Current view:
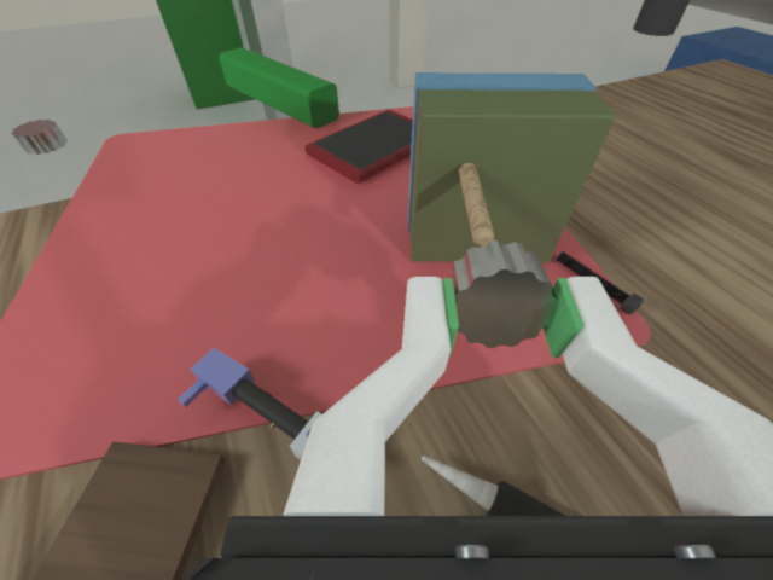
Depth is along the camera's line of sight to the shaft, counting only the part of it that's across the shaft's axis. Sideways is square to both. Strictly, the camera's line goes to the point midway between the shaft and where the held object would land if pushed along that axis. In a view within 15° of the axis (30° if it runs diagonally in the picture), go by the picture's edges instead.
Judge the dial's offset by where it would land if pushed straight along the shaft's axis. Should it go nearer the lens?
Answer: No
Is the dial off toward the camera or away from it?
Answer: toward
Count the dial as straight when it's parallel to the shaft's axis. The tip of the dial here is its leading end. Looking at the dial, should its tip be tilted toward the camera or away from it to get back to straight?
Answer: toward
